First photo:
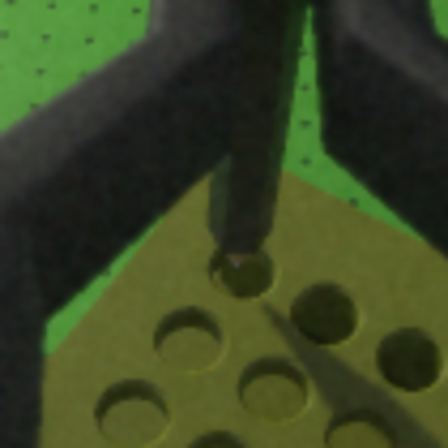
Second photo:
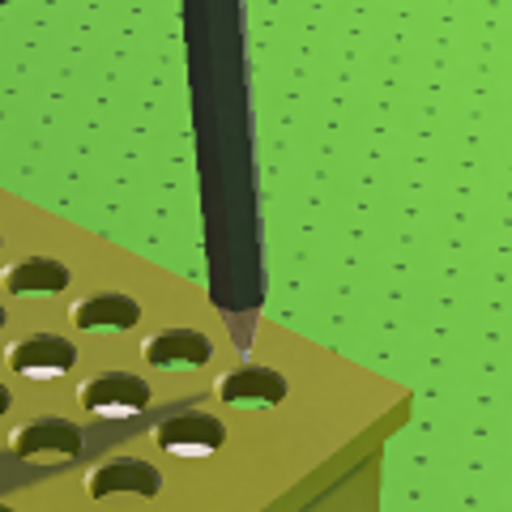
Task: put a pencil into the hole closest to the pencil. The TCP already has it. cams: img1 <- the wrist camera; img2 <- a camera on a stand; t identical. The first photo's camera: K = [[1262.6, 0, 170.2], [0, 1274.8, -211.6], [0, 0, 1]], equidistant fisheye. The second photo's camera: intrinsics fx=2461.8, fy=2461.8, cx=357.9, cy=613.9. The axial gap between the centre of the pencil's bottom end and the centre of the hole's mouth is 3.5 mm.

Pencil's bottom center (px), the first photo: (235, 262)
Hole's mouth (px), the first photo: (244, 268)
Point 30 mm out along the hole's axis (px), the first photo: (258, 150)
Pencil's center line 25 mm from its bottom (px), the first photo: (245, 179)
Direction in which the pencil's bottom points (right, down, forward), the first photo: [-0.01, 0.71, 0.70]
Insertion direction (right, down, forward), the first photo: [-0.01, 0.77, 0.63]
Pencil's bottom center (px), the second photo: (245, 360)
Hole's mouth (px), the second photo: (250, 387)
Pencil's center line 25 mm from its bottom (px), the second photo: (231, 207)
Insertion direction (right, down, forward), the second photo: [-0.05, 0.74, 0.68]
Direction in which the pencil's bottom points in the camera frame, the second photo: [0.04, 0.74, 0.67]
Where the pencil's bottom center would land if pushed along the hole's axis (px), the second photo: (245, 380)
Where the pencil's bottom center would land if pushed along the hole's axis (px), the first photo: (233, 274)

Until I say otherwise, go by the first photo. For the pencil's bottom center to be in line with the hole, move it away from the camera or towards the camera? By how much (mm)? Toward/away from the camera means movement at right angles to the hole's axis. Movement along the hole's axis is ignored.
1 mm away

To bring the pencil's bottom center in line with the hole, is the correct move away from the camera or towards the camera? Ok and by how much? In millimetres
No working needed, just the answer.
1 mm away

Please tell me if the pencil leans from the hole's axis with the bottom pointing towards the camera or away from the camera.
Away
